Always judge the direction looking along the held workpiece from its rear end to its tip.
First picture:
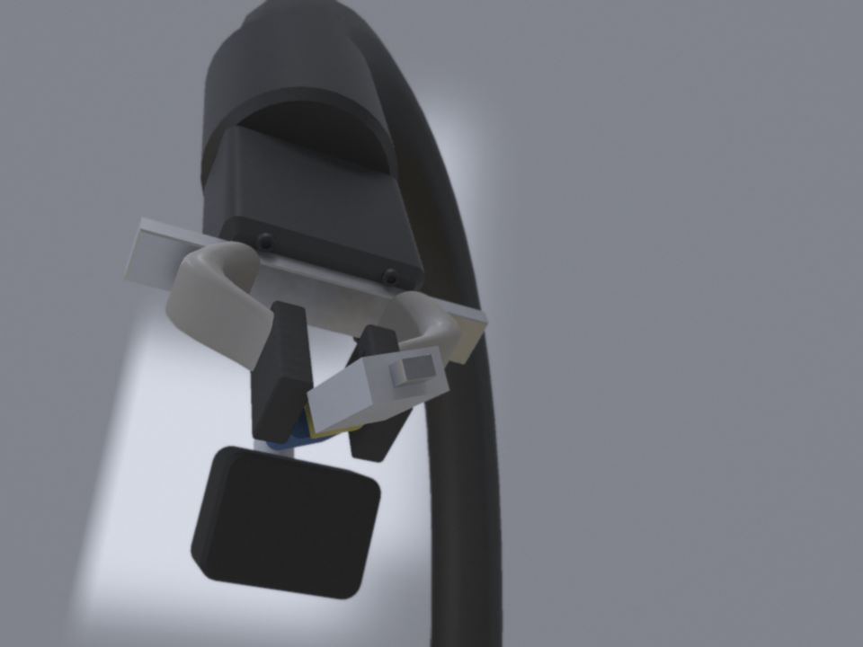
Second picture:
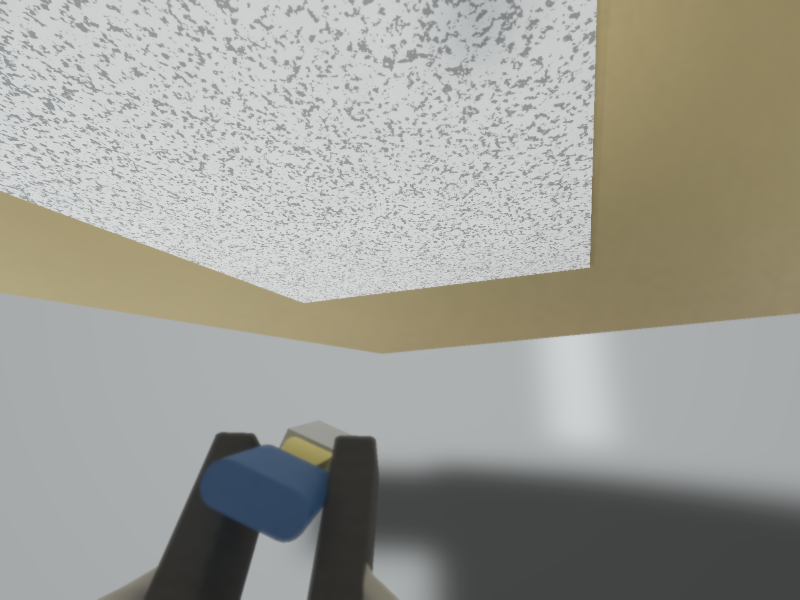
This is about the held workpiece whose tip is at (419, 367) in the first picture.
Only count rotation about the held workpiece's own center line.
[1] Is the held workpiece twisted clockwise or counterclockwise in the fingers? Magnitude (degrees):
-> 21.3 degrees clockwise

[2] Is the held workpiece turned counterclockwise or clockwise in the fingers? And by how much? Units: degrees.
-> 21.3 degrees clockwise

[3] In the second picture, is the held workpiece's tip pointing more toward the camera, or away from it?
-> Away
